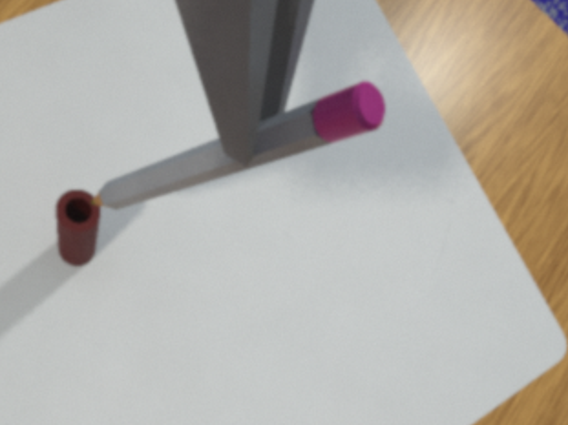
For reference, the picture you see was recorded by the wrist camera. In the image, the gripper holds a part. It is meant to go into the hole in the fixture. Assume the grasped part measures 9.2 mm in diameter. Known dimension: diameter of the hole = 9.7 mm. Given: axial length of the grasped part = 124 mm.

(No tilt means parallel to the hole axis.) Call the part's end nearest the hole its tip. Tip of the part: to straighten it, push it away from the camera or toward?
Toward

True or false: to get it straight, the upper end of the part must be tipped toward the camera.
False

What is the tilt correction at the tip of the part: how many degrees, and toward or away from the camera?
6° toward the camera

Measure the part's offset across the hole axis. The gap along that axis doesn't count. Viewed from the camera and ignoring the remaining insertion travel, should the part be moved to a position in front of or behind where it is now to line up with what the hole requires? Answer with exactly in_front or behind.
behind

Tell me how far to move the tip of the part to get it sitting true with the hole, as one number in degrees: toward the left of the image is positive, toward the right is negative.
-23°

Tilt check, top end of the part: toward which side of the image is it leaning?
Right

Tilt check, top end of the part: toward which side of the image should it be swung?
Left

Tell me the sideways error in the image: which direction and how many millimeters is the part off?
Right, 4.6 mm

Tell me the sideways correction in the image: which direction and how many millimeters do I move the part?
Left, 4.6 mm
